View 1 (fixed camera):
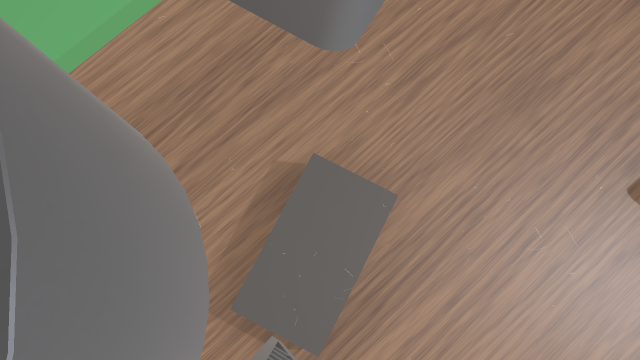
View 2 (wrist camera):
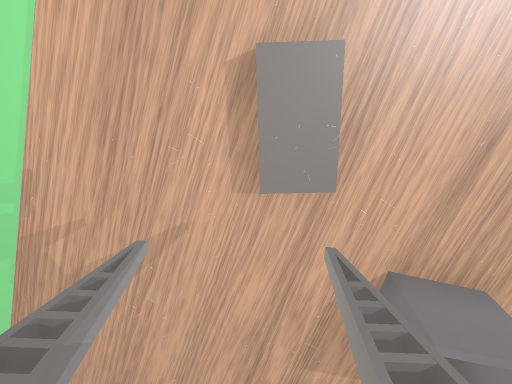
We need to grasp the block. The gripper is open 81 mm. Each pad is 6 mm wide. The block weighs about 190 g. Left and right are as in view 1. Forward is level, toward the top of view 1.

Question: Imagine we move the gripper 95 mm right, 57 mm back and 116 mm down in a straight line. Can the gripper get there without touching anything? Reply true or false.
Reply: false
